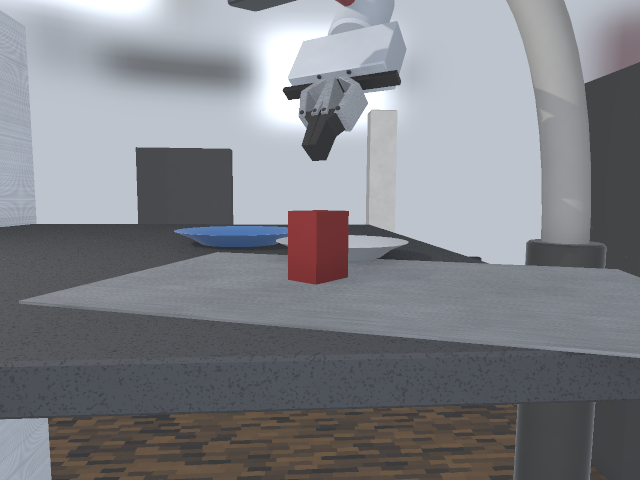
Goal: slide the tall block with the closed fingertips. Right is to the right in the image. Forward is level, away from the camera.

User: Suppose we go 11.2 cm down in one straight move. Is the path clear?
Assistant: No.
